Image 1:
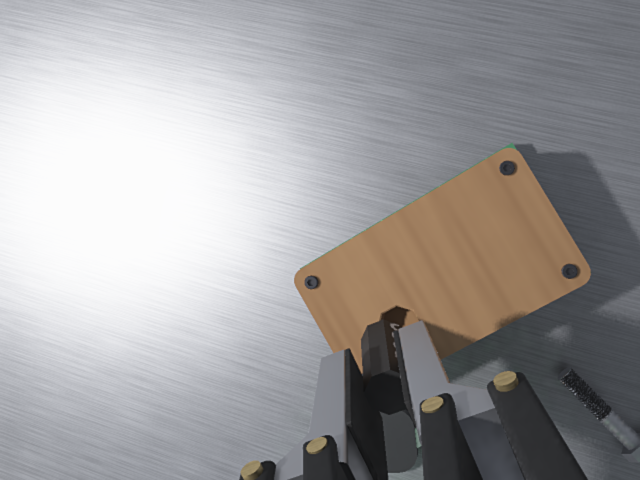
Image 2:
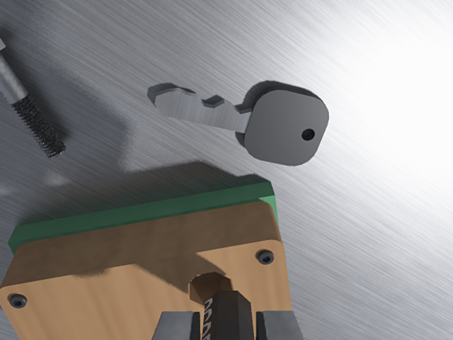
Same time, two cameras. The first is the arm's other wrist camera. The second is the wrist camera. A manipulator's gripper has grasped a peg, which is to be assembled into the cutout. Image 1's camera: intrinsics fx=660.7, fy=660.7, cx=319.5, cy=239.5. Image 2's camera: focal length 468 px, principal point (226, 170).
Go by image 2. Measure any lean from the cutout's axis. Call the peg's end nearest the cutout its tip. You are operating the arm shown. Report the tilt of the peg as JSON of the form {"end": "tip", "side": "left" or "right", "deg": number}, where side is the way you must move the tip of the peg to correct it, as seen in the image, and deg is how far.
{"end": "tip", "side": "left", "deg": 4}
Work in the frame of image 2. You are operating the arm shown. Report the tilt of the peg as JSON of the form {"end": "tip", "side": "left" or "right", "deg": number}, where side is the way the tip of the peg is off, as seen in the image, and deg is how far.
{"end": "tip", "side": "right", "deg": 4}
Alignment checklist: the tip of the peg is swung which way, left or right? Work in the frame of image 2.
right
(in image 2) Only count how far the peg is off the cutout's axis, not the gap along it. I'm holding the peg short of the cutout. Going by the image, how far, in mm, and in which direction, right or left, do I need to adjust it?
4.5 mm, left
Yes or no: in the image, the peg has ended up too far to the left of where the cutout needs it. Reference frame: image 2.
No
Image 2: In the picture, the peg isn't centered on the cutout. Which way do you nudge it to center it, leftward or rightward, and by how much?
Leftward, 4.5 mm
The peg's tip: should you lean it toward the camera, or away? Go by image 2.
toward
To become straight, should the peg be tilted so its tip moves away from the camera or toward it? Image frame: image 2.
It should be tilted so its tip moves toward the camera.
